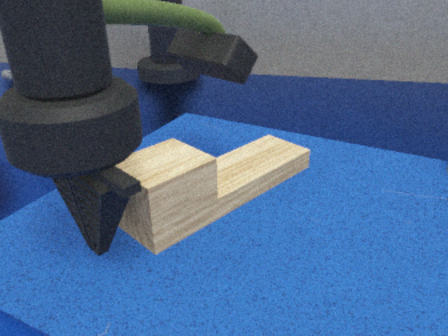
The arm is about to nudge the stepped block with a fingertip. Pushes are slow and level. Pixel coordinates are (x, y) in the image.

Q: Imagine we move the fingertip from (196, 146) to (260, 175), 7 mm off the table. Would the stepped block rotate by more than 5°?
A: Yes
